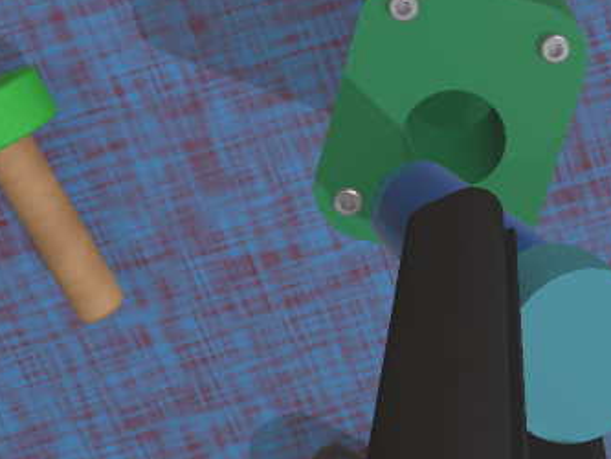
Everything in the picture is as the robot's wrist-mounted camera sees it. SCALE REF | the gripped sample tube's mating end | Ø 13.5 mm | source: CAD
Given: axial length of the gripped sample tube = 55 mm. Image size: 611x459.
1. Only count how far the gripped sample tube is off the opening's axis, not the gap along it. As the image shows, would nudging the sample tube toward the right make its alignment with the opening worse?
No
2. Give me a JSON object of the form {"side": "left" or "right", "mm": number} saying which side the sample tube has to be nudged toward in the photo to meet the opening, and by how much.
{"side": "right", "mm": 5.2}
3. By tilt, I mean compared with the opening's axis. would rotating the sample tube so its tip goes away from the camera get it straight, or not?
no
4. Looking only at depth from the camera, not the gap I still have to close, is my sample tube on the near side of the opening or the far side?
It's on the far side.
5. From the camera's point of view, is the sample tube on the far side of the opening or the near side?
The far side
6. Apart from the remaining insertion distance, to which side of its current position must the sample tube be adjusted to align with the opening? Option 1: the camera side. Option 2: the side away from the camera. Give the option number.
1
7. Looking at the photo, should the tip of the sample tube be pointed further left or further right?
It should be pointed further right.
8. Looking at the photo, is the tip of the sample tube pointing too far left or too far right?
It's pointing too far left.
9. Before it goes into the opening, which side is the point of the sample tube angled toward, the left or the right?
It's angled toward the left.
